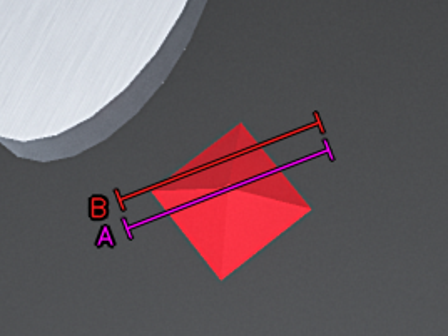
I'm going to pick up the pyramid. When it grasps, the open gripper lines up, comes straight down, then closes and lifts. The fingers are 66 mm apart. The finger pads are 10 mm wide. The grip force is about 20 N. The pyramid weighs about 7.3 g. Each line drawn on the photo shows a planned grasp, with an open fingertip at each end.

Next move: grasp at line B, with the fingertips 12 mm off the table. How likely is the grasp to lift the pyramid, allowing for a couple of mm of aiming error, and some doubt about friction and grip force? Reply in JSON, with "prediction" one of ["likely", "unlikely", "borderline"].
{"prediction": "unlikely"}
